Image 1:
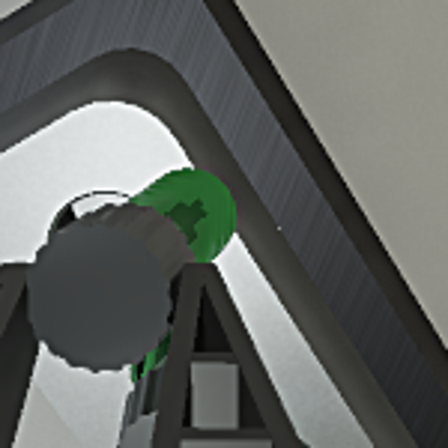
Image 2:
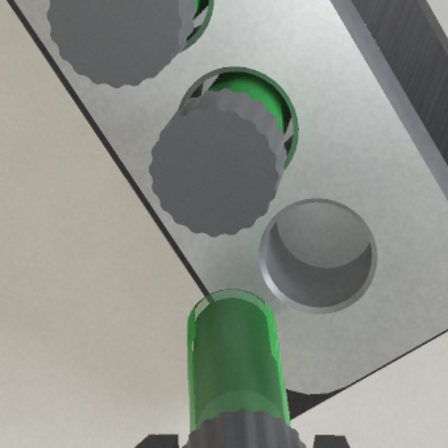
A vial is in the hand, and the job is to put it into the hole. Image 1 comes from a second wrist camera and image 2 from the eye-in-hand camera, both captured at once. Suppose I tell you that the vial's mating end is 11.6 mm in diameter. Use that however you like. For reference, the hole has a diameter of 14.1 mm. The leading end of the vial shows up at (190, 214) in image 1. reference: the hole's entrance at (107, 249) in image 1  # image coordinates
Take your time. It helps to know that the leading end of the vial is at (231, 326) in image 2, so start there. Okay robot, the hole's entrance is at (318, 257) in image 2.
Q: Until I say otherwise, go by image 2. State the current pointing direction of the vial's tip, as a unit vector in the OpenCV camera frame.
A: [-0.13, -0.56, 0.82]
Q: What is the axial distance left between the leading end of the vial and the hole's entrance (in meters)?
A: 0.0070 m
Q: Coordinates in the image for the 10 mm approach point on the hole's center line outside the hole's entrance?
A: (313, 278)
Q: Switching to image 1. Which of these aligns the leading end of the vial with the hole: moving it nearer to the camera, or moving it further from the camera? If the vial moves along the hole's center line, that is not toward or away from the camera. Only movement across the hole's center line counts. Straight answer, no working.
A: Further
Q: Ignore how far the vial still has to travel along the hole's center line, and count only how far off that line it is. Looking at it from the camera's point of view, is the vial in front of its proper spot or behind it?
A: front
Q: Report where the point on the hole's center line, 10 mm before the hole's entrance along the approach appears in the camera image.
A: (99, 279)
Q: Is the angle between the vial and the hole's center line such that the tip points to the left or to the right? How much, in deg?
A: Right, 10°
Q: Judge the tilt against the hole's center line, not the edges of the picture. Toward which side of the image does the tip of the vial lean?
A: Right
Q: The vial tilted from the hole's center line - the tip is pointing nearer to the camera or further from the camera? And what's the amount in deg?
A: Further, 8°
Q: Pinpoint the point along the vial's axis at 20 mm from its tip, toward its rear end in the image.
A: (155, 246)
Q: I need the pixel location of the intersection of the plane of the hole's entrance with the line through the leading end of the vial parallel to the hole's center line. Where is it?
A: (193, 194)
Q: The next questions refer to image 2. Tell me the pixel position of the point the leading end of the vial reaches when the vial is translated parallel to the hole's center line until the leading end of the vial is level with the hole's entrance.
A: (236, 310)
